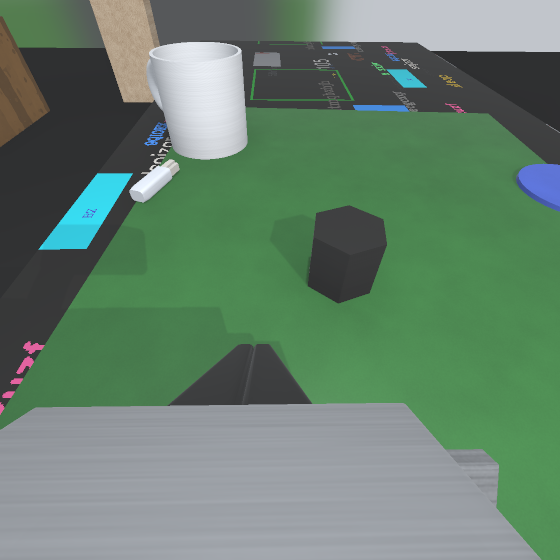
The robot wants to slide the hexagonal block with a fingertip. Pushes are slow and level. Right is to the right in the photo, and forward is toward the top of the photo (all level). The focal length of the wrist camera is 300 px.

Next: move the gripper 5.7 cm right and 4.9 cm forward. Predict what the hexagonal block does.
It slides, and turns counterclockwise by about 25° (seen from above).

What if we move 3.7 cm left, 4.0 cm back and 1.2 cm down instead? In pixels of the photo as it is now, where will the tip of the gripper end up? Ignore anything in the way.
(161, 456)

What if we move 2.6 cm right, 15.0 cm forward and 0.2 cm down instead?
(296, 192)

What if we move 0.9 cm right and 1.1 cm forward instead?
(272, 337)
